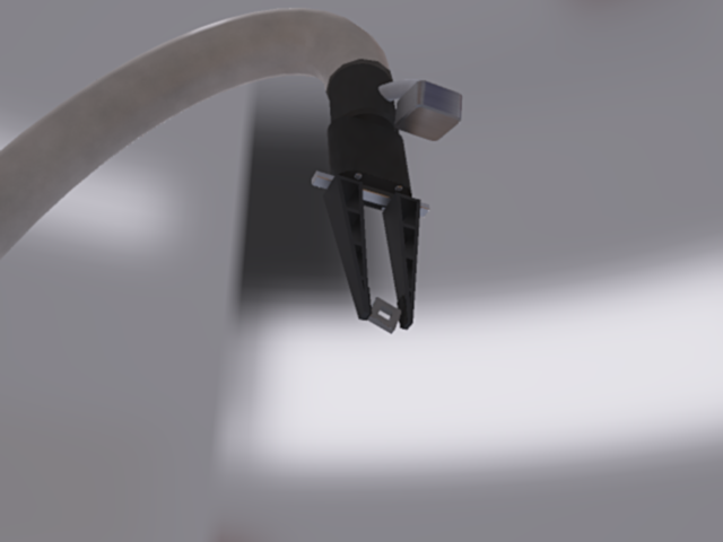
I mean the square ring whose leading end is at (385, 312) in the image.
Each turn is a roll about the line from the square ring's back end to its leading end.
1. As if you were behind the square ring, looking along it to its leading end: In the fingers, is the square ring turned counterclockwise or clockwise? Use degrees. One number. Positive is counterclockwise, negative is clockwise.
+23

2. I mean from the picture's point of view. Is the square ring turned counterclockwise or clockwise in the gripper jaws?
clockwise

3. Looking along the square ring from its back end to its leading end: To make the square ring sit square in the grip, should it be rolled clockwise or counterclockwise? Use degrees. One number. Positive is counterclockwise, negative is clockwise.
-23

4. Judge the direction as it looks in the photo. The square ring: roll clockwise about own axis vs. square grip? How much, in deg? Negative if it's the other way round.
+23
